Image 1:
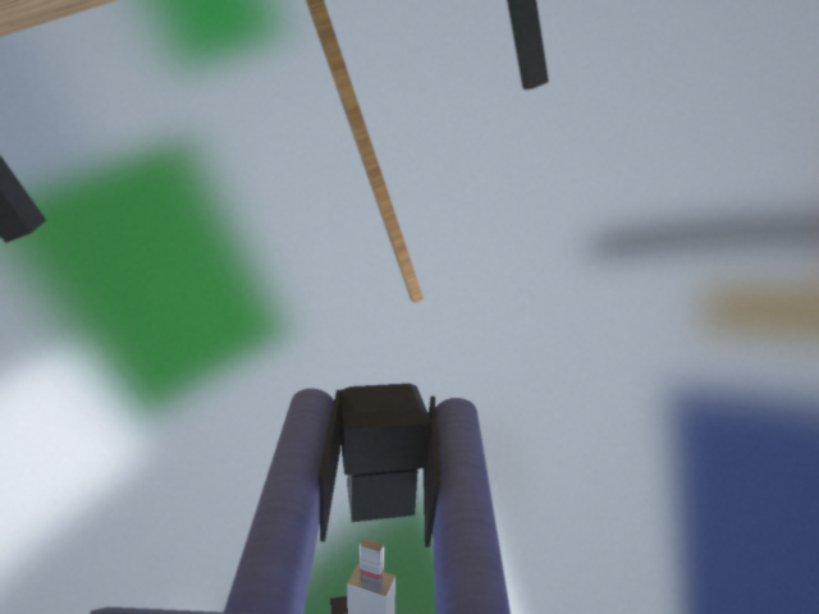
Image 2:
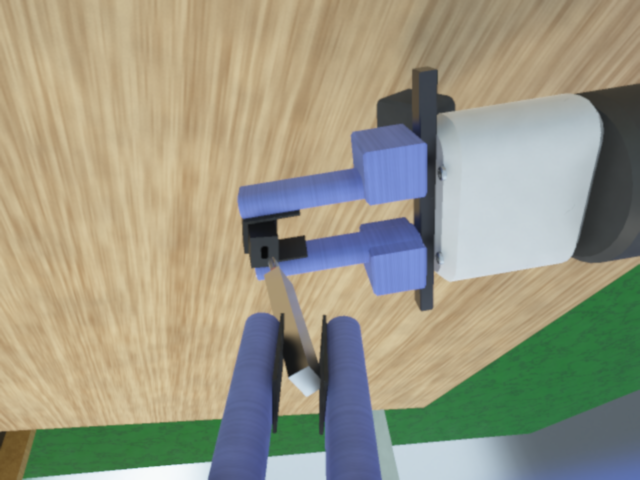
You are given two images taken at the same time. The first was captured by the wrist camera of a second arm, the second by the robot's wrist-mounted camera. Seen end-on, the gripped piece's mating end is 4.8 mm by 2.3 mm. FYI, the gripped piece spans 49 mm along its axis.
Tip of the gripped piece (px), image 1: x=371, y=544
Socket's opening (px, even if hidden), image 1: x=379, y=500
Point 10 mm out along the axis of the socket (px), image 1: x=378, y=538
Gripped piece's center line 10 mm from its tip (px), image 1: x=371, y=581
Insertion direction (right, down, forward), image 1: [0.05, -0.92, -0.38]
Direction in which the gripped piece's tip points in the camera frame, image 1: [0.03, -0.93, -0.37]
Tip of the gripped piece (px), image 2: x=273, y=262
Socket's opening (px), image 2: x=264, y=252
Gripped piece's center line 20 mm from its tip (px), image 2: x=284, y=301
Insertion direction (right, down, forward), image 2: [-0.24, -0.50, 0.83]
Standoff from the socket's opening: 9.5 mm
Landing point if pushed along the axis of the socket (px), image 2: x=269, y=248
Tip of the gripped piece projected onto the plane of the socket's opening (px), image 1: x=372, y=508

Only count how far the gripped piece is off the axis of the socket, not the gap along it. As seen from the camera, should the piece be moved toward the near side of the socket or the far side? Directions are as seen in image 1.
far

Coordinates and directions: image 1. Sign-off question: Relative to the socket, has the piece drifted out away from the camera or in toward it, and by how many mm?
In toward the camera, 2.0 mm

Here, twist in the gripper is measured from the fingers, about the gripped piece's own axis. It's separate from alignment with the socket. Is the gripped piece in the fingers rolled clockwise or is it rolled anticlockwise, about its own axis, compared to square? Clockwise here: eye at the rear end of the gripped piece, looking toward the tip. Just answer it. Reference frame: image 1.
Anticlockwise

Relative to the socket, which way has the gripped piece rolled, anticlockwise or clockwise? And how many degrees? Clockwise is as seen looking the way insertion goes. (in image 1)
Anticlockwise, 31 degrees

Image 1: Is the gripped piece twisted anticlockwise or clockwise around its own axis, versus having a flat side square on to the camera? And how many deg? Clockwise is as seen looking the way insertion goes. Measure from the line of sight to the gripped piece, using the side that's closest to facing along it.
Anticlockwise, 24 degrees

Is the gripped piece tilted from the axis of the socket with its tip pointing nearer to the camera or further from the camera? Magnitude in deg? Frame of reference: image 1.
Further, 1 degree

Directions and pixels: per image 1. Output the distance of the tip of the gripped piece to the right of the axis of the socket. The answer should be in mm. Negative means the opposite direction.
-1.4

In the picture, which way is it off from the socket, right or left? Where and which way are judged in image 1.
left

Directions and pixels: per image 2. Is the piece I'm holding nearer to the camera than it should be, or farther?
It's nearer than it should be.

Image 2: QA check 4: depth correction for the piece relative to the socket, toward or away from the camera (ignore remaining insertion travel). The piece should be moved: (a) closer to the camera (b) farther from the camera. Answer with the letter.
b

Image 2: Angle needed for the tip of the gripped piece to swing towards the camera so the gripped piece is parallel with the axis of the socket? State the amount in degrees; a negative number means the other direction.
-1

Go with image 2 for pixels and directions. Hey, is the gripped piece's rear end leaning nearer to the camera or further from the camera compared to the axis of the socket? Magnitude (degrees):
Further, 1 degree
